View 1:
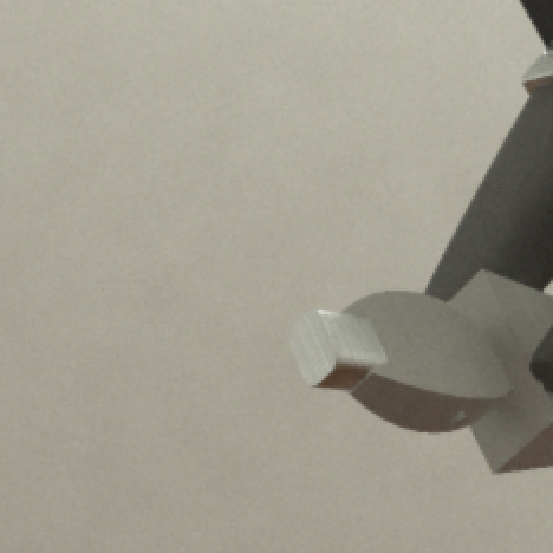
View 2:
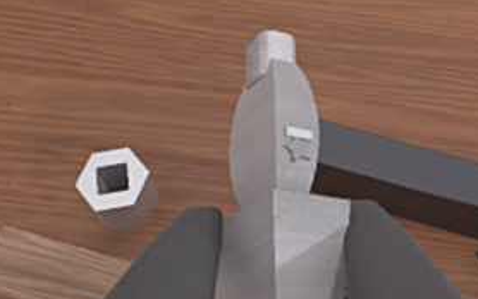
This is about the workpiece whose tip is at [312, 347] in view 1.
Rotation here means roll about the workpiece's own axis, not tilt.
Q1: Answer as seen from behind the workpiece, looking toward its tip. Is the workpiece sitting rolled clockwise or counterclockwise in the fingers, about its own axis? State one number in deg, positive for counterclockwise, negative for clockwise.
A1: -30.7
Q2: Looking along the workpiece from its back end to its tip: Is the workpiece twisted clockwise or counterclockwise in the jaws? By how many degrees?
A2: Clockwise, 30.7°
